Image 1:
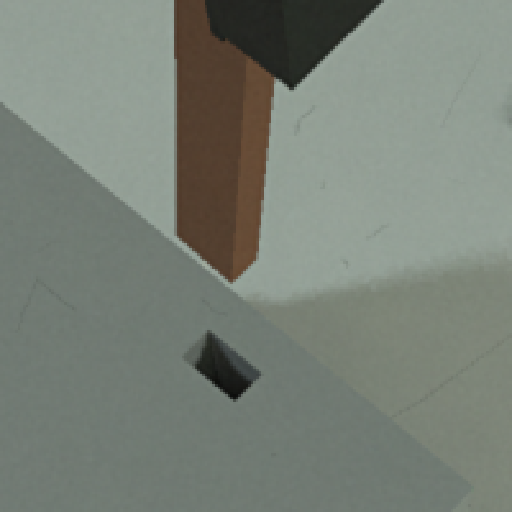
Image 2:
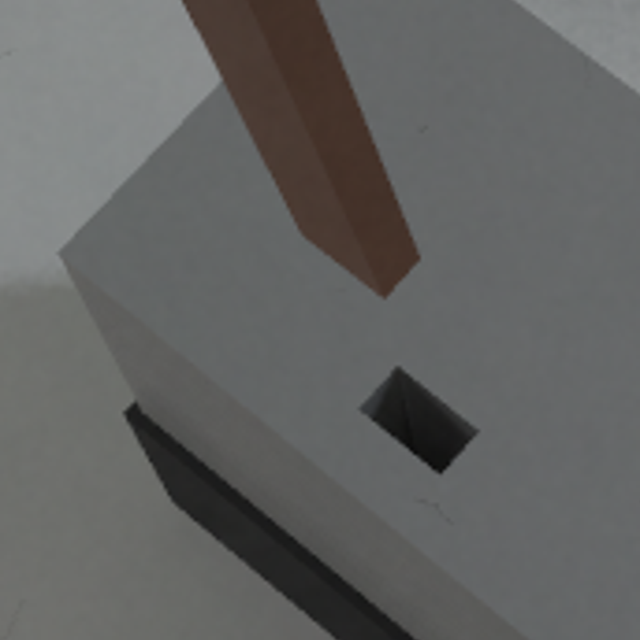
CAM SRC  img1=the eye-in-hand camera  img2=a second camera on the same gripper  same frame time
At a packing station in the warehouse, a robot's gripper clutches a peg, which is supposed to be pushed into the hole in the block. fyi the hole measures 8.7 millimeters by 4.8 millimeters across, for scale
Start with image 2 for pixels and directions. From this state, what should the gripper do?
Tilt the peg's tail end 5 degrees to the right and 2 degrees toward the viewer, pivoting on its bottom. Shift the peg 2 mm to the right and 2 mm toward the viewer. Then push it straight in.
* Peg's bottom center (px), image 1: (216, 248)
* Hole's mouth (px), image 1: (221, 365)
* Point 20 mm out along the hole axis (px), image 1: (208, 293)
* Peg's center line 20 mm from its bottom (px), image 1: (220, 151)
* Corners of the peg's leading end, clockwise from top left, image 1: (175, 236), (201, 212), (257, 260), (231, 284)
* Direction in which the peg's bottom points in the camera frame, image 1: [-0.13, 0.35, 0.93]
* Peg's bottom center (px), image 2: (361, 247)
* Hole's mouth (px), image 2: (418, 420)
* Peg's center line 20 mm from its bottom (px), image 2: (304, 122)
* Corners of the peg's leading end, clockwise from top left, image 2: (338, 195), (421, 259), (384, 300), (301, 235)
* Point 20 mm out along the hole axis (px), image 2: (403, 338)
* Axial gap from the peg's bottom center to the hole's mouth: 34 mm
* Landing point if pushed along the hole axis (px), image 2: (394, 401)
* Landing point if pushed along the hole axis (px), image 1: (238, 378)
